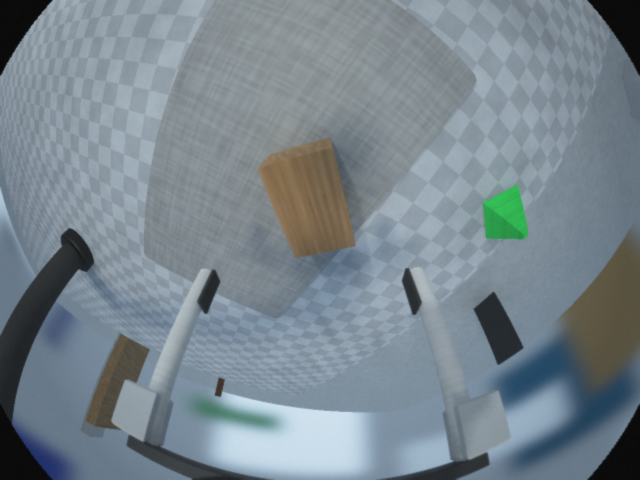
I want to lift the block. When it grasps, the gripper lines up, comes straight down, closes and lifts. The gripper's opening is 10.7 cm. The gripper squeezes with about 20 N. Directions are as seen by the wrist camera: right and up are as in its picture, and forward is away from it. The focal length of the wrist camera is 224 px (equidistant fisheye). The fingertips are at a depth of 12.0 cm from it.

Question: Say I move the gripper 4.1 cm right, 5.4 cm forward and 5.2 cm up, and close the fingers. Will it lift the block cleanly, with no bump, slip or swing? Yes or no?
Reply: No

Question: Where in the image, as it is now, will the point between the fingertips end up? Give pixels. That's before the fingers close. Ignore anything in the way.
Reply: [362, 200]

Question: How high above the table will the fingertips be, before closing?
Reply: 2.3 cm

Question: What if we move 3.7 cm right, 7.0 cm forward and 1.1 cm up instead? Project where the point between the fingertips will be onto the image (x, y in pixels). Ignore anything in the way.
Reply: [355, 250]

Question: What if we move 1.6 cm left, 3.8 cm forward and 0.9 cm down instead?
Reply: [288, 279]

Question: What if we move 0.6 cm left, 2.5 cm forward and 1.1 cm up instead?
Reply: [301, 254]

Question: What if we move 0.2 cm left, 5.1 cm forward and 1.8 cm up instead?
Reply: [308, 242]

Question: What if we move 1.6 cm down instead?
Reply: [308, 304]

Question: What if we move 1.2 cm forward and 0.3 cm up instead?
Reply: [308, 268]

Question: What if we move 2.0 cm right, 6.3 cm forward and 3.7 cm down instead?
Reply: [335, 307]
